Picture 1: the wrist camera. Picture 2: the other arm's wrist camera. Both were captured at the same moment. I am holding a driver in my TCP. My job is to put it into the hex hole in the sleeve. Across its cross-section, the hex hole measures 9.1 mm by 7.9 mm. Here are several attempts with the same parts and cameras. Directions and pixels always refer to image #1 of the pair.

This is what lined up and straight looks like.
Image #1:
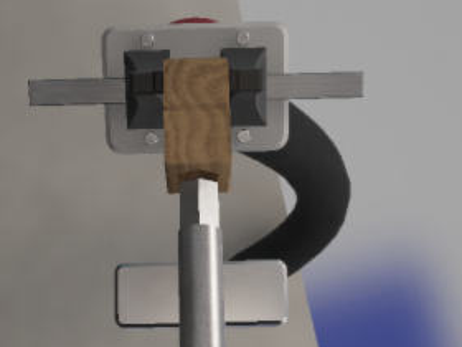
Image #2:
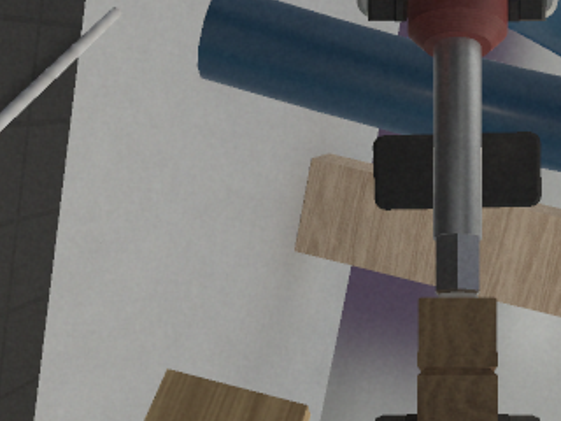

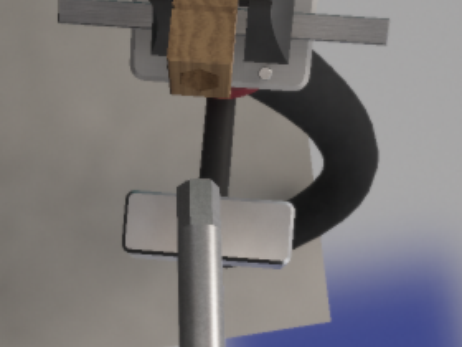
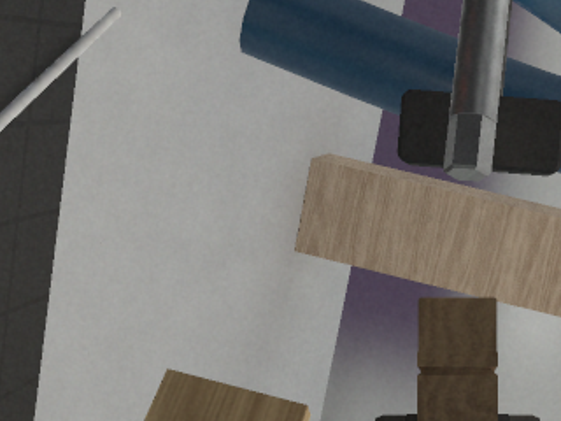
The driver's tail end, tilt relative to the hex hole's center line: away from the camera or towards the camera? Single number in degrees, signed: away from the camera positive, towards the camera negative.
-2

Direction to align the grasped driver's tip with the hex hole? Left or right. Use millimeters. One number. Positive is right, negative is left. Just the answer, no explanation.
-1.7

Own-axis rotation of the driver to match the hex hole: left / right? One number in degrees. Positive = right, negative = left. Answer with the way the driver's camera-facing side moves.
23

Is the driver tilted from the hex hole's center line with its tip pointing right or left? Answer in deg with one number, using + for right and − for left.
-6

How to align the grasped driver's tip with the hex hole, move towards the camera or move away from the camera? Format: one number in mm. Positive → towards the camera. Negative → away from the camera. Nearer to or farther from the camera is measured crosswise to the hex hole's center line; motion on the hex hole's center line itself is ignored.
0.5

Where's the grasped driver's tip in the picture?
(198, 185)

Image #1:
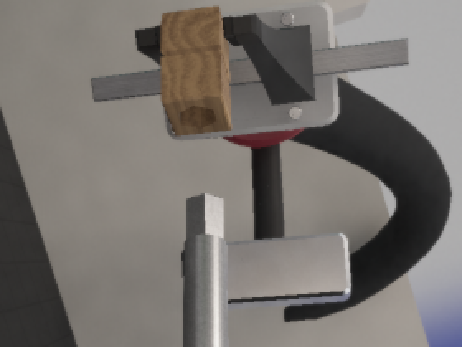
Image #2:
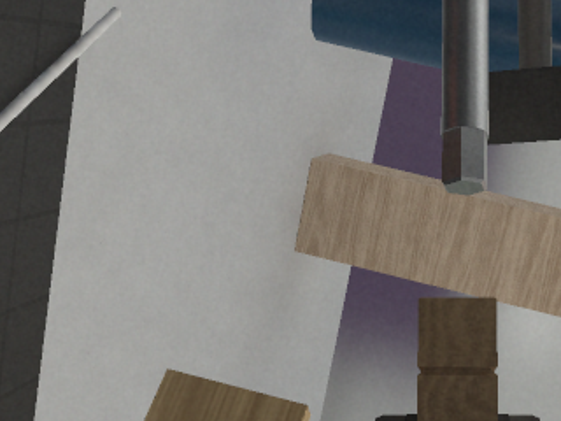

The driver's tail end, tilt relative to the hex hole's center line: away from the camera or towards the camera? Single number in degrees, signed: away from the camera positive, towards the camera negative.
-6

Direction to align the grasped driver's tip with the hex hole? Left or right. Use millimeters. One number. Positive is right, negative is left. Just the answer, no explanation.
-1.3

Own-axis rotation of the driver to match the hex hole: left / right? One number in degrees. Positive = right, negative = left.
-10

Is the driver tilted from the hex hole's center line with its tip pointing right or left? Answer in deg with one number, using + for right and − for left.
1

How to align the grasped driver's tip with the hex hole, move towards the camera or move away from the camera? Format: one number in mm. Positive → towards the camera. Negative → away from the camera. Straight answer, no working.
-0.2

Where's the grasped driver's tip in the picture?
(204, 202)

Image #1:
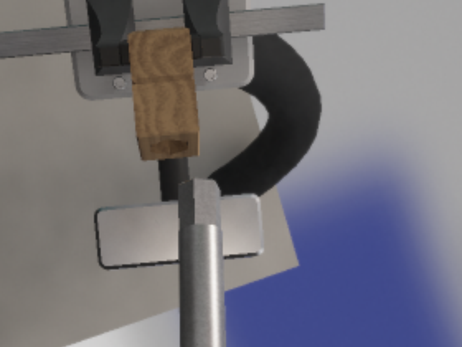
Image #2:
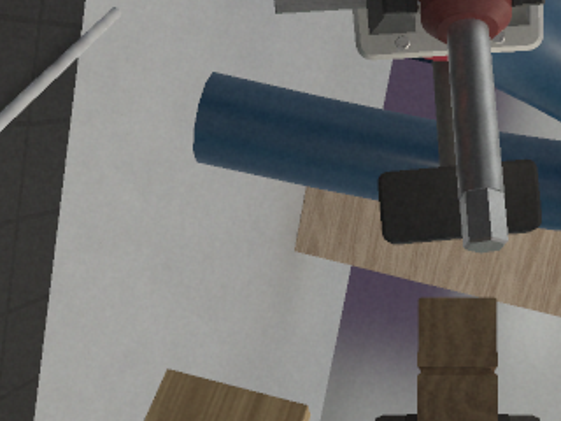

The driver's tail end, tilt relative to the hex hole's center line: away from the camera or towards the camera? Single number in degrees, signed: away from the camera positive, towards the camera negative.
-7

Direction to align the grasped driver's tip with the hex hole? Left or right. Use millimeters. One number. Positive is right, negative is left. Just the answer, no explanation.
-5.3

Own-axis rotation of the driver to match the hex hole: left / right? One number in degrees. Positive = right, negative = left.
13

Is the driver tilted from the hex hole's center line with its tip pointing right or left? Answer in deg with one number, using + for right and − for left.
4

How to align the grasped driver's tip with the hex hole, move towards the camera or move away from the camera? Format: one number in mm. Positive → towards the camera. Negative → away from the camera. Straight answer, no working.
-7.9

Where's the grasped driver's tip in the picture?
(199, 185)

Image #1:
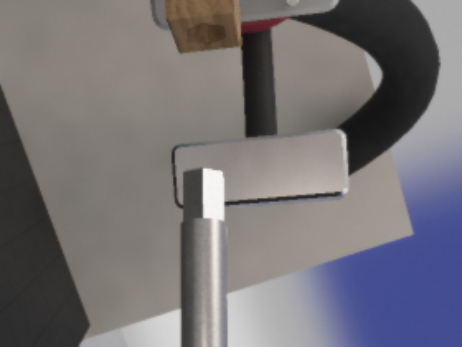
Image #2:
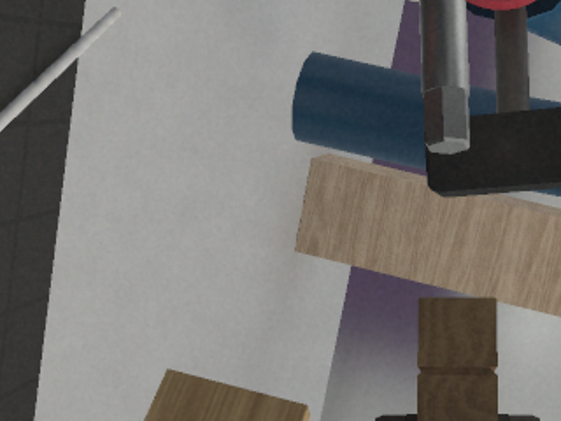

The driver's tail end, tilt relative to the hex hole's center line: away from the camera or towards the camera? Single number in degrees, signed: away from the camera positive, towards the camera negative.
0

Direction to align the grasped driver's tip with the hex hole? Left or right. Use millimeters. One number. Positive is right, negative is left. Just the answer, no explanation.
1.7

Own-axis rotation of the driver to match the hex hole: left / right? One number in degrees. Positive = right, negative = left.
-8

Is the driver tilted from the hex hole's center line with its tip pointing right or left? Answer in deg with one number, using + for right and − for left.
2

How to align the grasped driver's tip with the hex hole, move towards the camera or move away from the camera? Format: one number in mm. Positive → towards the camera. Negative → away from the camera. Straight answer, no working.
0.7

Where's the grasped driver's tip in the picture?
(203, 172)

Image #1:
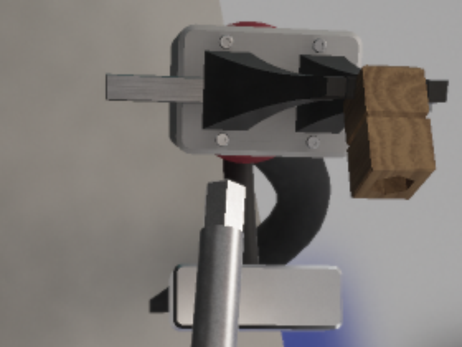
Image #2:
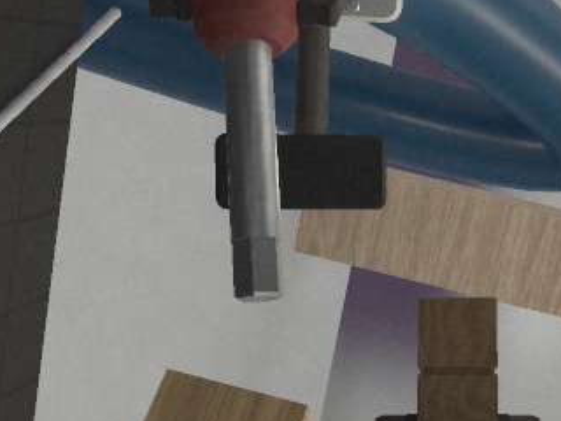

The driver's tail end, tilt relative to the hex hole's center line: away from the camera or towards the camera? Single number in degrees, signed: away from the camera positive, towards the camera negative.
-2

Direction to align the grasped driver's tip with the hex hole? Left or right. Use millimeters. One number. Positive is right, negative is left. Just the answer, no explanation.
33.1

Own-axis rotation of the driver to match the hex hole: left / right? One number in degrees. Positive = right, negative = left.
0

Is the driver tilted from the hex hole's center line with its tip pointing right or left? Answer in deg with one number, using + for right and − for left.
5

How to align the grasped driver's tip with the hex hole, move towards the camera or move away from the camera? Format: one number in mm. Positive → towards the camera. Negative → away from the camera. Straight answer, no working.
-7.2

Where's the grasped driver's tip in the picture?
(225, 187)
